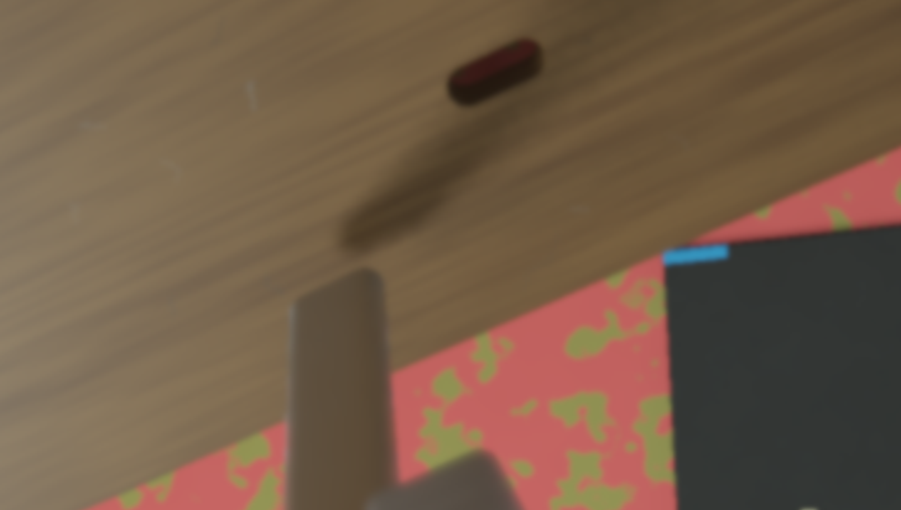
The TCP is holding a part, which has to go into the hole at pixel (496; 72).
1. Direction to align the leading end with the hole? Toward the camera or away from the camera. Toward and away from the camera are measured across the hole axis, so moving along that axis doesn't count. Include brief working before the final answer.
Leading end at [337, 299], hole at [496, 72]
Gap along the axis ≈ 8.3 mm
Pushed straight in, it lands at [337, 267]
Its miss has a component of 177.2 px away from the camera
Scale that way ≈ 10.74 px/mm
Offset = 177.2 / 10.74 = 16.5 mm
Answer: Toward

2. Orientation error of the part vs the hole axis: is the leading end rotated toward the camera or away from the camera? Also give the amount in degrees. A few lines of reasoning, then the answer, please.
If it were straight, the part would be seen about 21° from end-on
It's seen about 22° from end-on
Its rear end leans 22 - 21 = 1° away from the camera, so its leading end points toward the camera
Answer: Toward, 1°

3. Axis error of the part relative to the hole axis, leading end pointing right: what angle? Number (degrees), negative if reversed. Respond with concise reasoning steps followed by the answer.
Leading end at [337, 299]
30 mm back along its center line: [340, 450]
If it were straight, that would be at [334, 445]
The difference has a component of 5.0 px right
At about 13.4 px/mm, that's 5.0 / 13.4 = 0.4 mm
Its rear end leans asin(0.4 / 30) = 1° that way, so its leading end points left
Answer: -1

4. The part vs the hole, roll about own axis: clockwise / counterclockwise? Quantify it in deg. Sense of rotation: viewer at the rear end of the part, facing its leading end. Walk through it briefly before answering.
Across its leading end, its midline runs from [292, 321] to [381, 278]
Matched to the hole, that would run from [292, 320] to [382, 279]
So it's rolled about 1° counterclockwise
Answer: Counterclockwise, 1°
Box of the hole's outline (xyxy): [447, 38, 545, 106]
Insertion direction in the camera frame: [0.00, -0.43, 0.90]
